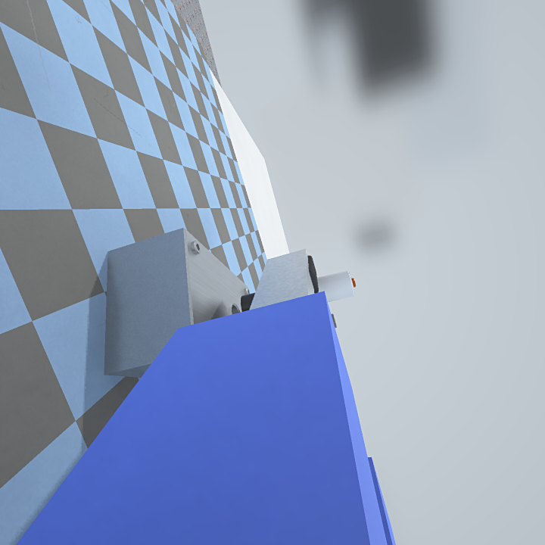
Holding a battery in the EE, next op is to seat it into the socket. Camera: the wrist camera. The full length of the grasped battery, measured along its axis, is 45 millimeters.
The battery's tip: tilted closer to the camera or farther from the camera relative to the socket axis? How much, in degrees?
Closer, 2 degrees
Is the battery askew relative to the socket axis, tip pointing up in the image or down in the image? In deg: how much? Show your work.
Tip at (244, 308)
30 mm back along its center line: (316, 291)
If it were straight, that would be at (315, 289)
The difference has a component of 1.5 px down in the image
At about 2.55 px/mm, that's 1.5 / 2.55 = 0.6 mm
Its rear end leans asin(0.6 / 30) = 1° that way, so its tip points up in the image
Answer: Up, 1 degree
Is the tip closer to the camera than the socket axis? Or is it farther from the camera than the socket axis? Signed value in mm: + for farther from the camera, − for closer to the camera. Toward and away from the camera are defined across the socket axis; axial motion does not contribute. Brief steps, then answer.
Tip at (244, 308), socket at (237, 317)
Gap along the axis ≈ 4.9 mm
Pushed straight in, it lands at (233, 311)
Its miss has a component of 2.7 px closer to the camera
Scale that way ≈ 0.76 px/mm
Offset = 2.7 / 0.76 = 3.6 mm
Answer: -3.6
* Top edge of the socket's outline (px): (234, 304)
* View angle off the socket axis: 72 degrees
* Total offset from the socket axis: 4.6 mm
